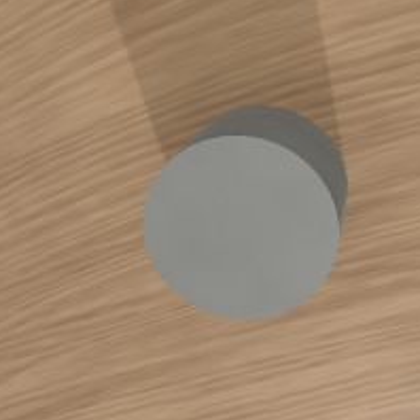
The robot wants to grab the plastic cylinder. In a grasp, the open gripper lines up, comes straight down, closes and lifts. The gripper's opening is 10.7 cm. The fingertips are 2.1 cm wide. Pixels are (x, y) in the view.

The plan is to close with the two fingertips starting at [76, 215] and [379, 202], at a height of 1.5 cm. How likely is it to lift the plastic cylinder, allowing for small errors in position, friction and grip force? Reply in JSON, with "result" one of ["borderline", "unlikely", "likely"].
{"result": "likely"}
